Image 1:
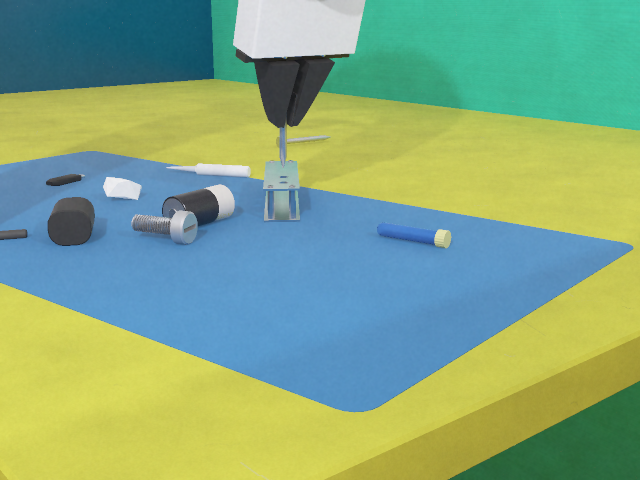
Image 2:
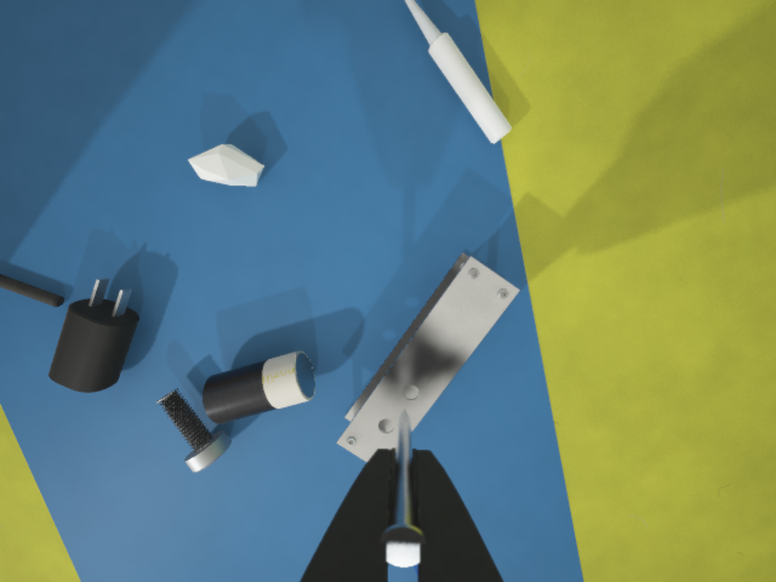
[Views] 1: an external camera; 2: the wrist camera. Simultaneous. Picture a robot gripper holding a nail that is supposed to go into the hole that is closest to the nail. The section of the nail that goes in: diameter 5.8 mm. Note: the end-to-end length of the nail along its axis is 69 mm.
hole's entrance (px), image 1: (283, 177)
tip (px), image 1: (283, 167)
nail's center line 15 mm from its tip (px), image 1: (283, 149)
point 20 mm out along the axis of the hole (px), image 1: (283, 151)
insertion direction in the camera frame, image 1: [0.01, 0.96, 0.27]
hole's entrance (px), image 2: (411, 392)
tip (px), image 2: (404, 409)
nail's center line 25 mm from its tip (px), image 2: (404, 443)
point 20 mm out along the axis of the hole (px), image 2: (411, 414)
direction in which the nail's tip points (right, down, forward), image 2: [0.04, -0.20, 0.98]
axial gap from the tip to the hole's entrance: 8.3 mm
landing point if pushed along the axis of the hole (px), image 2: (404, 401)
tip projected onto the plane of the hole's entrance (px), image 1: (283, 178)
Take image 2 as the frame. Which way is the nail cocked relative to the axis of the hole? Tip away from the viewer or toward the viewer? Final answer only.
toward
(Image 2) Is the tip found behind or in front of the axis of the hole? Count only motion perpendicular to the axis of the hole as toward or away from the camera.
behind
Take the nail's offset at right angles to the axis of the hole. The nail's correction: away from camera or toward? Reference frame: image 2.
Toward the camera.
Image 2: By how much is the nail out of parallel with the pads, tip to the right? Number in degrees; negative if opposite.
0
